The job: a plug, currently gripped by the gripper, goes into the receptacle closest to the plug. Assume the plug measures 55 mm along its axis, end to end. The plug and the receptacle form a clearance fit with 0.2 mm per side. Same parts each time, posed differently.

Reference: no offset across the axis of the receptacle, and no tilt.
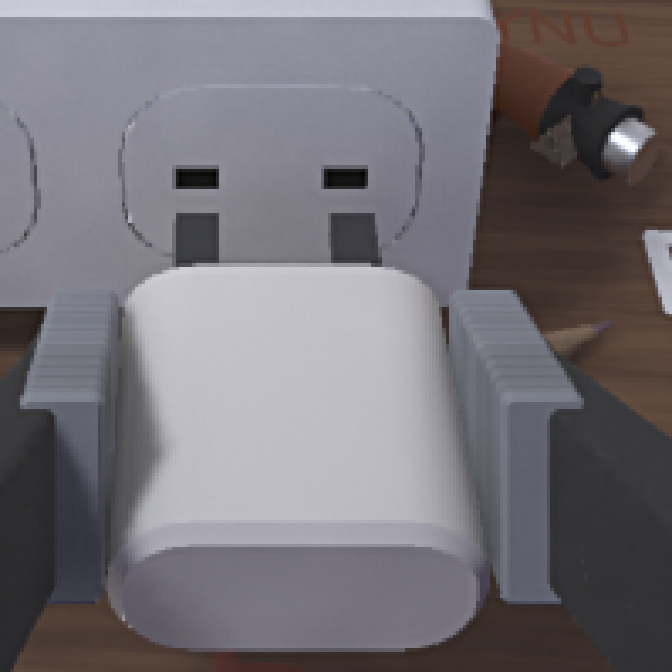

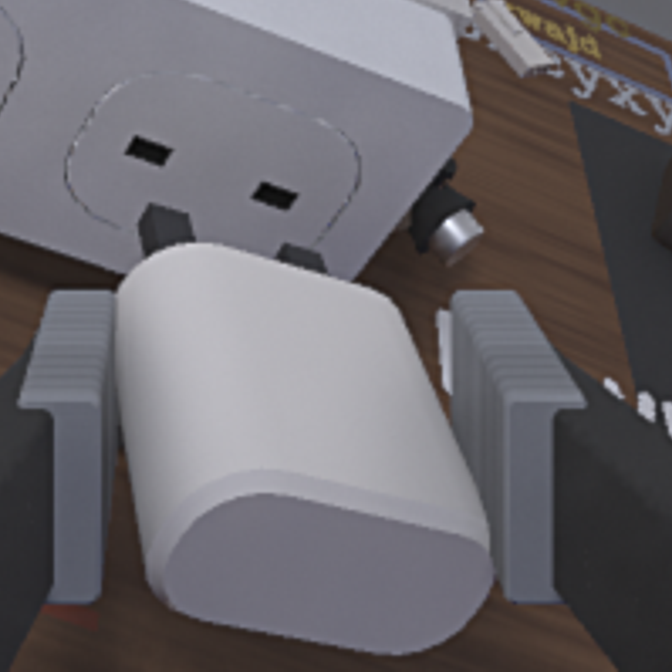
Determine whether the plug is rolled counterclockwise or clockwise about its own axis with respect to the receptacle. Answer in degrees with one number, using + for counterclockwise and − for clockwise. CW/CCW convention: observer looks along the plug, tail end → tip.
-2
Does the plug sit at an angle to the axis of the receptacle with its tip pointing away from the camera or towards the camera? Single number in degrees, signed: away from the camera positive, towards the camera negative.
8
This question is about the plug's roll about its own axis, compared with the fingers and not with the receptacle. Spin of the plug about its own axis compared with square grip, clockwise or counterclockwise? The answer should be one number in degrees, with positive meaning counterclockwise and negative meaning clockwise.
-27
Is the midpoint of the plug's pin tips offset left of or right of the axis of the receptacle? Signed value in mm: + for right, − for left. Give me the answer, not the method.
2.6
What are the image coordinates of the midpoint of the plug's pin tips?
x=229, y=236

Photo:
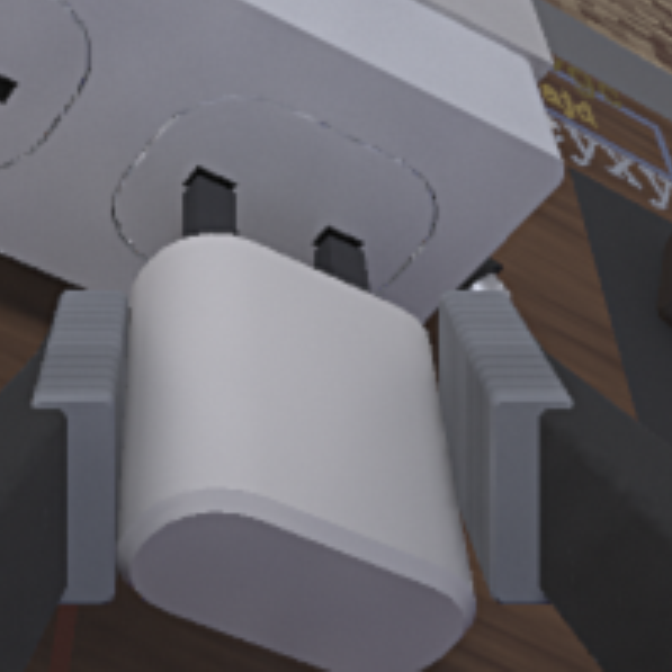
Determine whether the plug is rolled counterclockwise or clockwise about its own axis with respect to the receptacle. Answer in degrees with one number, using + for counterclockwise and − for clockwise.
0
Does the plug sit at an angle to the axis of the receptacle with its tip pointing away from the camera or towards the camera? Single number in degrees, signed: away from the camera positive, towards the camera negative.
0
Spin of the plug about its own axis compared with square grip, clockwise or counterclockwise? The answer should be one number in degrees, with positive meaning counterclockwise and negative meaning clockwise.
-31
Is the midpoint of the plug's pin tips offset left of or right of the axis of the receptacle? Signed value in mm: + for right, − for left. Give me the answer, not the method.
0.0
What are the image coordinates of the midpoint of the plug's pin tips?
x=274, y=220

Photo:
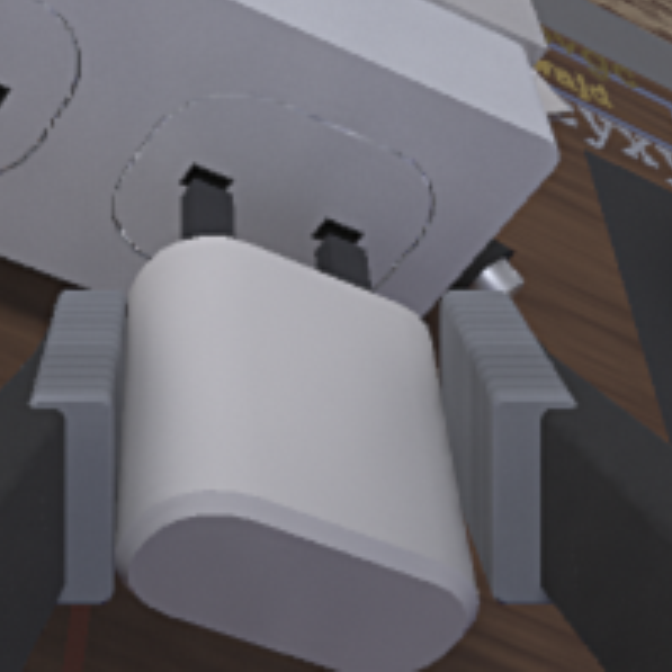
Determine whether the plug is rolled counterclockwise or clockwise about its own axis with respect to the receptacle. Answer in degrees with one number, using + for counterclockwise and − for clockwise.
0
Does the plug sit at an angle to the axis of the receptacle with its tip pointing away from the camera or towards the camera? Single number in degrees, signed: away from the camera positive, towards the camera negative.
0
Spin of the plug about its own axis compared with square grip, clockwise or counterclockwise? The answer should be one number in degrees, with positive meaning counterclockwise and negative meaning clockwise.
-29
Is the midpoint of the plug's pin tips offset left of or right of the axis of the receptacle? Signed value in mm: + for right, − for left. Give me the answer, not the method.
0.1
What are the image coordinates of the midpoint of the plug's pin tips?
x=274, y=220

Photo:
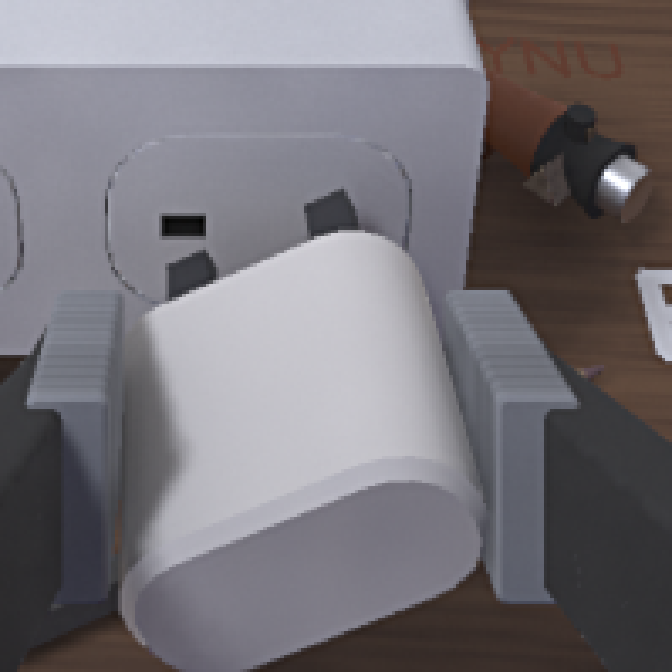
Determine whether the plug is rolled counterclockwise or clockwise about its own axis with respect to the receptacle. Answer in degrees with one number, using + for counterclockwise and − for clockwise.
27
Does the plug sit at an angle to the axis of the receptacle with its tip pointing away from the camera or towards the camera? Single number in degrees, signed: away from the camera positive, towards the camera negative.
6
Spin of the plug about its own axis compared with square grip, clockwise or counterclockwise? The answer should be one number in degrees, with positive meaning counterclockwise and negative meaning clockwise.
27
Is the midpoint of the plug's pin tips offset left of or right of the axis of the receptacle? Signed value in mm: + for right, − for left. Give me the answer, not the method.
0.2
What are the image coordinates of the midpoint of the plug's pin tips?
x=259, y=234

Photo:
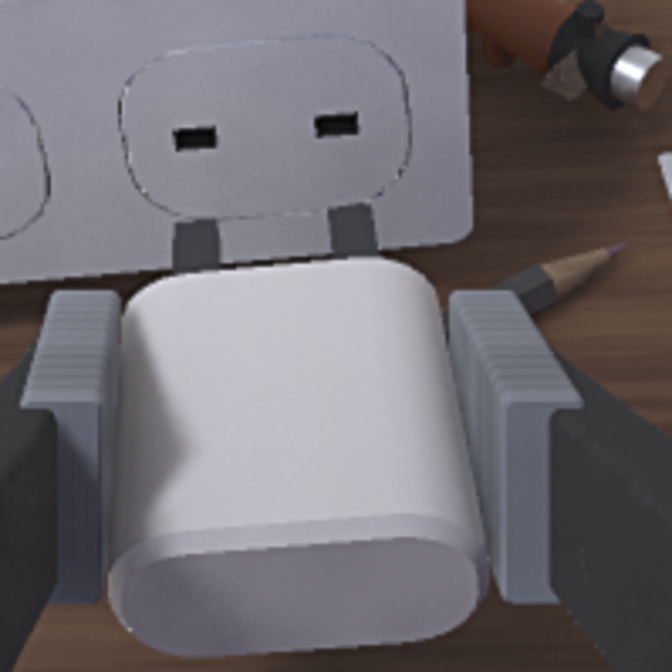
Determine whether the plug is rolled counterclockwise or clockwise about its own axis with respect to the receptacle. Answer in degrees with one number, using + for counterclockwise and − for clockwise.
0
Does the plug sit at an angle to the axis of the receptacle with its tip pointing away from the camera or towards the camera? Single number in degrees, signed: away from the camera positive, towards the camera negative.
0
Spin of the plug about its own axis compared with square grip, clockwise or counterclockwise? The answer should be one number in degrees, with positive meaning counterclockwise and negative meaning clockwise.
7
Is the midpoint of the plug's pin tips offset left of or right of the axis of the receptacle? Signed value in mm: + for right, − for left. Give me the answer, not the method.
0.2
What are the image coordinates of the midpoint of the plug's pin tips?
x=273, y=220

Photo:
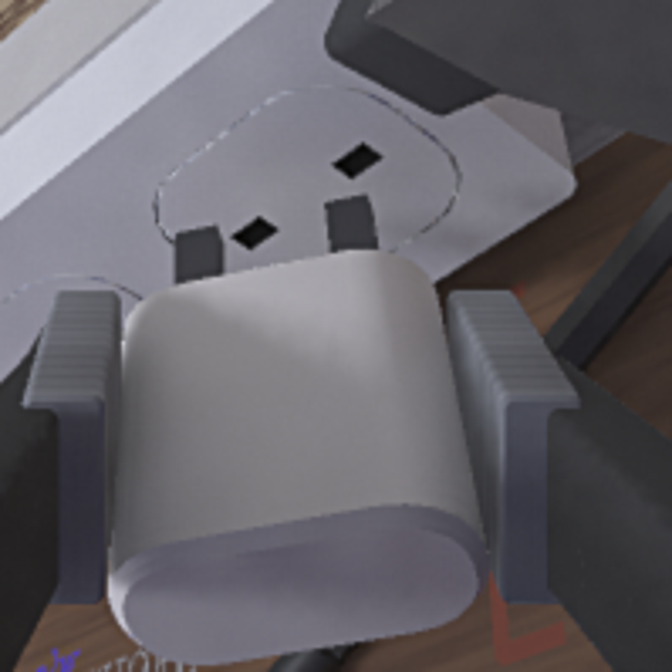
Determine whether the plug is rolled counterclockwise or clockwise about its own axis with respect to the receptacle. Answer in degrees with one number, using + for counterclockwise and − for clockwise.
-32
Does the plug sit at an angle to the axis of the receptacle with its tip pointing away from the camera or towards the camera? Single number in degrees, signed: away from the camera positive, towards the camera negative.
3
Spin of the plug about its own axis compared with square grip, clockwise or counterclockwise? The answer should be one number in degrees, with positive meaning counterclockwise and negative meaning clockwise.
16
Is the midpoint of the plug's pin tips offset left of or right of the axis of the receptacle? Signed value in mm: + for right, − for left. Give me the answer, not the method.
-4.6
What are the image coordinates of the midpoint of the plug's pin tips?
x=273, y=220
